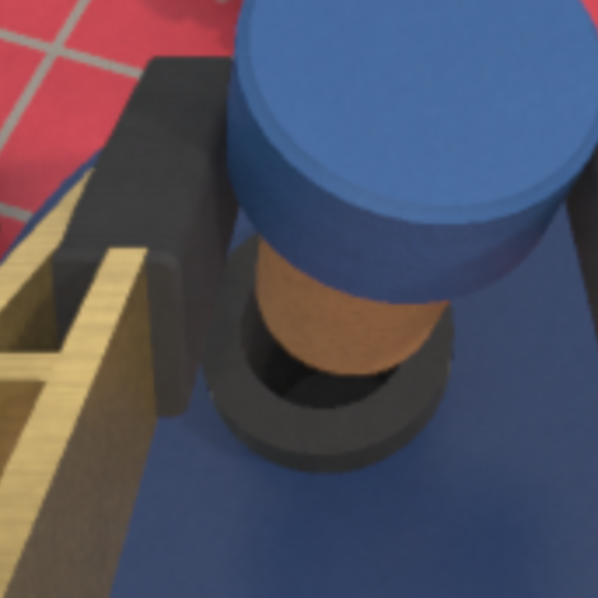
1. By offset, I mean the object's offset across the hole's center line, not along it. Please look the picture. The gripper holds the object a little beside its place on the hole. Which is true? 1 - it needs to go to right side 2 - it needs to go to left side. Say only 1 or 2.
2
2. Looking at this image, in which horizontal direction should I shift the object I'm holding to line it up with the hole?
To the left.
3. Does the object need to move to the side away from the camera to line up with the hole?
Yes
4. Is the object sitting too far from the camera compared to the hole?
No
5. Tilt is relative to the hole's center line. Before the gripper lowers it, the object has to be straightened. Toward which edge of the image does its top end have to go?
Left
